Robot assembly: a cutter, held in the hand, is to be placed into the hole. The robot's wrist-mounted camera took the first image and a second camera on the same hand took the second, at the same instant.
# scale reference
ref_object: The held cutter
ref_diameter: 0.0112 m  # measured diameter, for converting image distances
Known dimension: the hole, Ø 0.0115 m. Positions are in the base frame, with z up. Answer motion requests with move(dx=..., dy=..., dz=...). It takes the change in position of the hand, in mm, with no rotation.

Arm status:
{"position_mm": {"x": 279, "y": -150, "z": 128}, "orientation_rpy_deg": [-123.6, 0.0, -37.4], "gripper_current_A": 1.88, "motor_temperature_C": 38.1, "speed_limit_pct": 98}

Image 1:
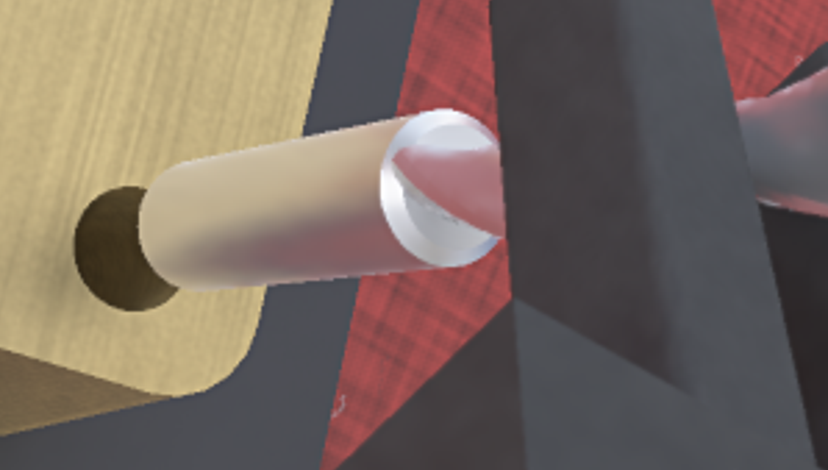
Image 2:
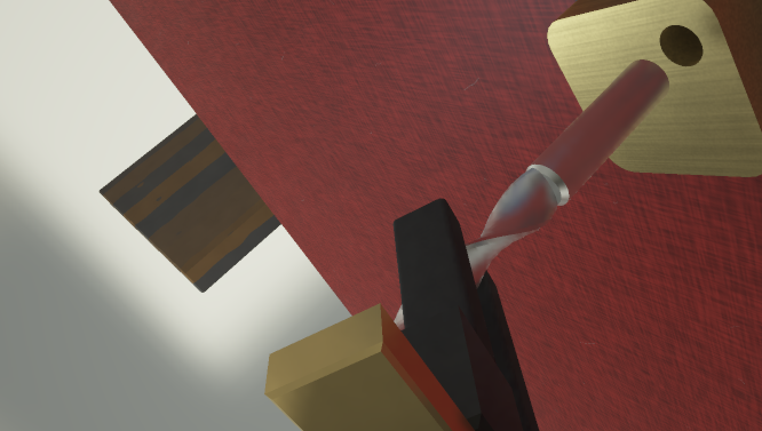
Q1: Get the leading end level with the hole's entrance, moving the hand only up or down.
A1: move(dx=0, dy=0, dz=-13)
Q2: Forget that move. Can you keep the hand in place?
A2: move(dx=0, dy=0, dz=0)
